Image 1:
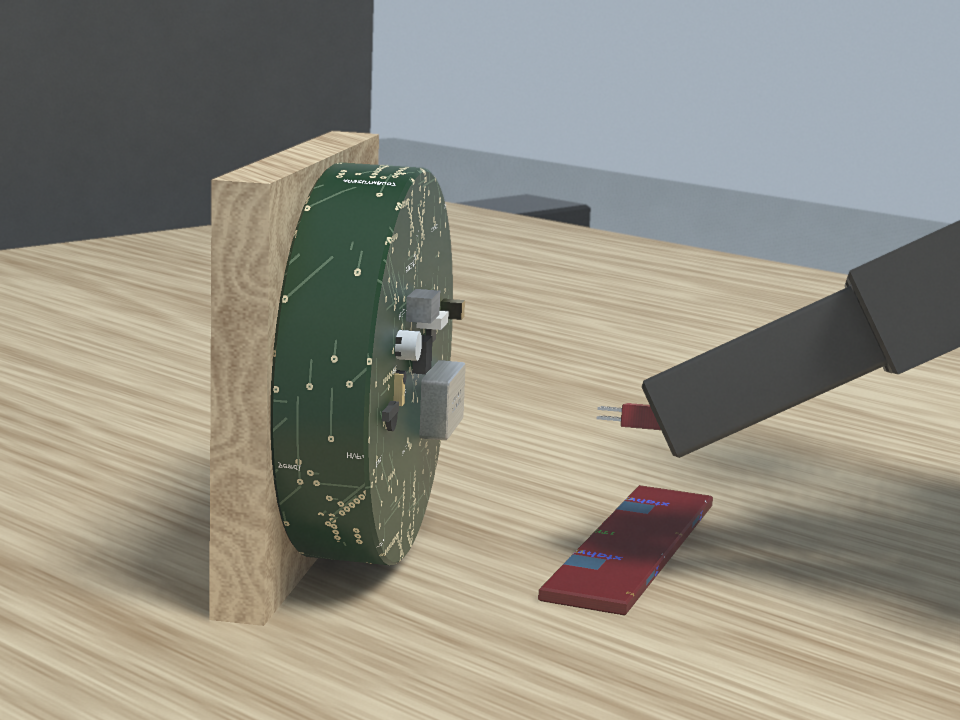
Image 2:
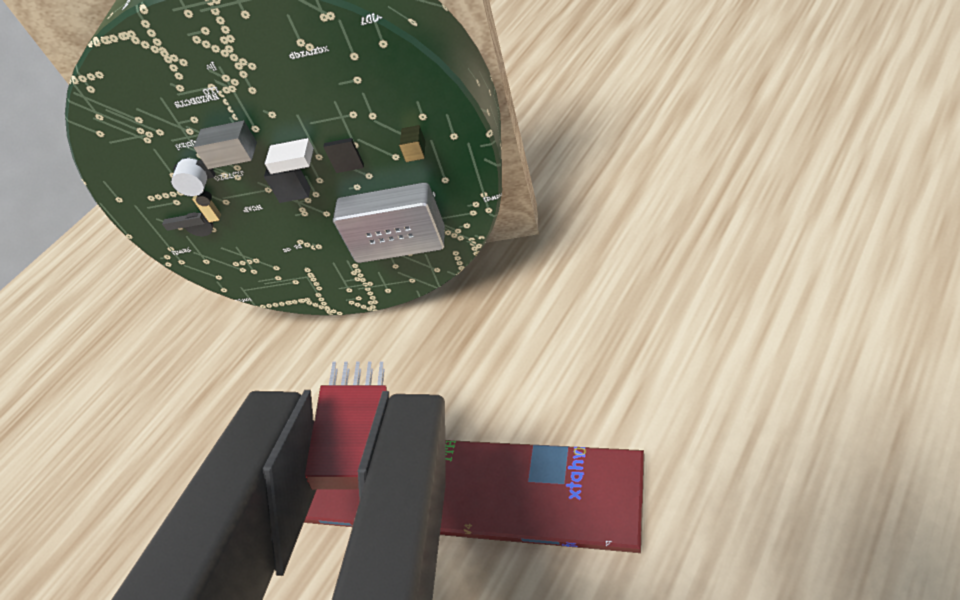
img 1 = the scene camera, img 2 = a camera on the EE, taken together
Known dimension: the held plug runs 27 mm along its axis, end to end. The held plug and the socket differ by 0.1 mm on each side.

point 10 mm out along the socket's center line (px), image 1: (492, 403)
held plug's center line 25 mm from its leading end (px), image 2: (344, 473)
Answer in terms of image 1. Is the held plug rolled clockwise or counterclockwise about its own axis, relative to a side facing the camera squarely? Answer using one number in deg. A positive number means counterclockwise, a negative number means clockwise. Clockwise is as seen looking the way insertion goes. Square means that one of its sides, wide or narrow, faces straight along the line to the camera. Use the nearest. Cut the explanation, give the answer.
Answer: 2
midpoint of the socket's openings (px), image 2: (389, 235)
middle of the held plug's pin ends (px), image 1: (598, 412)
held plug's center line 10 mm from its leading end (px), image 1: (635, 415)
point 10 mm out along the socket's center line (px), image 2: (386, 264)
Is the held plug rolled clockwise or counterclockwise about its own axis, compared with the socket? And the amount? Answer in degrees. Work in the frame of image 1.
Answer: clockwise, 13°
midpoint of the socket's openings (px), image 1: (456, 400)
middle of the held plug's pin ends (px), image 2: (358, 366)
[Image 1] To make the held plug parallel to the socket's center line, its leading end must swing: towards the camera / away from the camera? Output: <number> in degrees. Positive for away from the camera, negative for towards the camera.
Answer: 0
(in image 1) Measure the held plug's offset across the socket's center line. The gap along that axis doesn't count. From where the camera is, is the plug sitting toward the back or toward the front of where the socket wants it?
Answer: front
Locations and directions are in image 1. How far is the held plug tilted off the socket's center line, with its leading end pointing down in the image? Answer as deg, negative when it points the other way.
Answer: 0
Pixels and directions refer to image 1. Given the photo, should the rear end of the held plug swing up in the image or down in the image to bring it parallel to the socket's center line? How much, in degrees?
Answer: 0°
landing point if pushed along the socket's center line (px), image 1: (454, 400)
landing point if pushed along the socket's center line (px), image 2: (376, 234)
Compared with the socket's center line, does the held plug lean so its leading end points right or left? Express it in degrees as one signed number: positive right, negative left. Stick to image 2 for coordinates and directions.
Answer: 0
